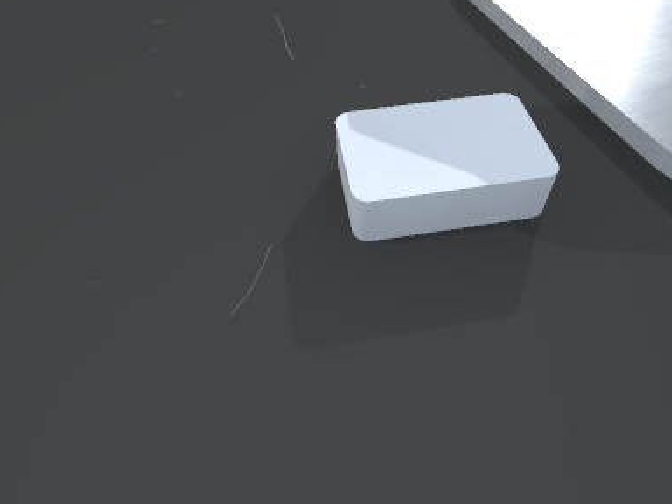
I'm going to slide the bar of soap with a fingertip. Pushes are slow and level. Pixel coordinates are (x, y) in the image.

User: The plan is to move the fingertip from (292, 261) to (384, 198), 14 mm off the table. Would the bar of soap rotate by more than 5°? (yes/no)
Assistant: no
